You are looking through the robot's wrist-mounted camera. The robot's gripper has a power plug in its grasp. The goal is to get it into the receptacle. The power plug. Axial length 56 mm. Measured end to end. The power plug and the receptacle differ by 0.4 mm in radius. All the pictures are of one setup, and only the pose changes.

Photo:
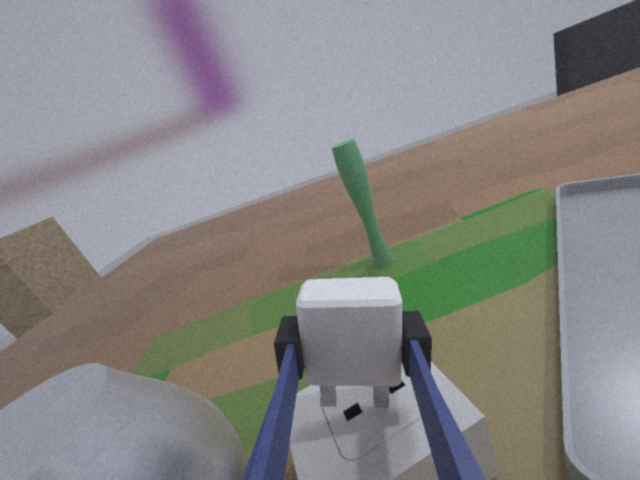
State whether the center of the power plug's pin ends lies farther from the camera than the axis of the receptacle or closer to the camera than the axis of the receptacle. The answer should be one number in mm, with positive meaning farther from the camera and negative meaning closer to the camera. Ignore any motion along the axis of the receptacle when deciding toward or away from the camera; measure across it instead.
-1.2

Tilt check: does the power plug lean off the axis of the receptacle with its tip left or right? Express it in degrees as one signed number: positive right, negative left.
-17

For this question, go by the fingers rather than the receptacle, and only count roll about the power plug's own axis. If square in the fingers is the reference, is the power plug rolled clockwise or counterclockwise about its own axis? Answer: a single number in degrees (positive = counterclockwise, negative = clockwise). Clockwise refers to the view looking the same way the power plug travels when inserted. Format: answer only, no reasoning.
-2

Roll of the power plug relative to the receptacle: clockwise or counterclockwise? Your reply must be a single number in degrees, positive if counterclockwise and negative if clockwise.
-24
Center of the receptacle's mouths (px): (374, 398)

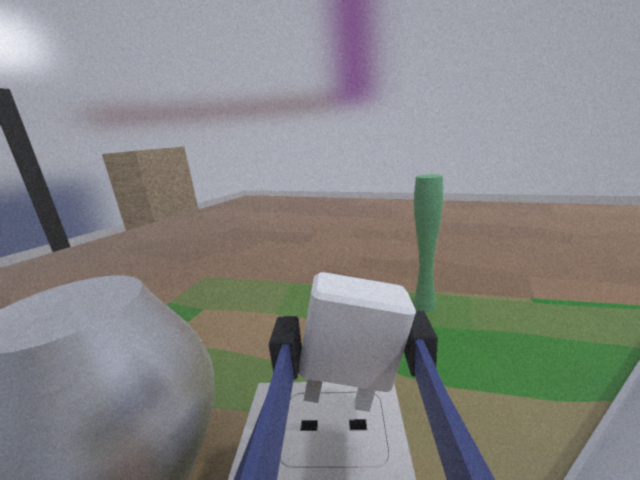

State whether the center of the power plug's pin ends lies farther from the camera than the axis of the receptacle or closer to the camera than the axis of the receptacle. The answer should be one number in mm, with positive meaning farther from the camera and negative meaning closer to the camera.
-1.8

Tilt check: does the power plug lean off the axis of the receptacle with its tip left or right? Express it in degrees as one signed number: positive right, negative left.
-14

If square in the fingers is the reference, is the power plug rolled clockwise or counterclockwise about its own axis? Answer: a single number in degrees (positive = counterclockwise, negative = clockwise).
0

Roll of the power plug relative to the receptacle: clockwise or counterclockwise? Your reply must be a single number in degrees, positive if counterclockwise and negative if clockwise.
0
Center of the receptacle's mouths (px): (333, 425)

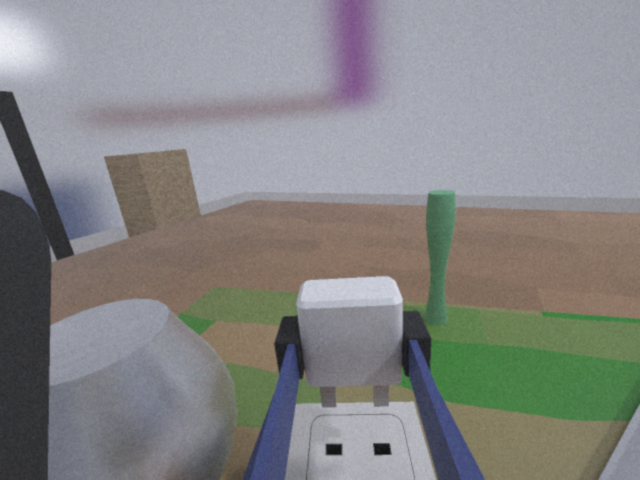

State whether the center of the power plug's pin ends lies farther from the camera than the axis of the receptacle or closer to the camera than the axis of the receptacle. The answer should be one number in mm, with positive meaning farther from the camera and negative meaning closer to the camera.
0.0

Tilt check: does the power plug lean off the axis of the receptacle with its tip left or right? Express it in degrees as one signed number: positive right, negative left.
0

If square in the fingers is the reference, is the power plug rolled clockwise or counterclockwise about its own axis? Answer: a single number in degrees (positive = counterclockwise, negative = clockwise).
0

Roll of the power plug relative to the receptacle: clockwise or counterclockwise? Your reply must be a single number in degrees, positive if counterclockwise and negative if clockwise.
0
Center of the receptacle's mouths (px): (357, 449)

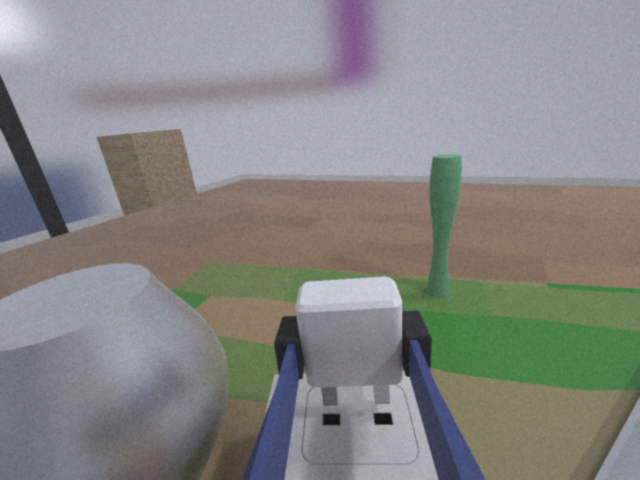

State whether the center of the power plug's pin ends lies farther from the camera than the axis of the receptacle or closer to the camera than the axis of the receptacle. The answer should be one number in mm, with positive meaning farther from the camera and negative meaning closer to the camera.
3.8

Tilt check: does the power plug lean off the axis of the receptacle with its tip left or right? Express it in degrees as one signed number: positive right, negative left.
1

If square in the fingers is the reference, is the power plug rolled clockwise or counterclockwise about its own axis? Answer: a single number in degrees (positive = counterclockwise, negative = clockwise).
0

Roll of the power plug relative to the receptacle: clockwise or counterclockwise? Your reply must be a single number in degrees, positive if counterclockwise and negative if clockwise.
0
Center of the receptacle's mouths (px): (357, 418)
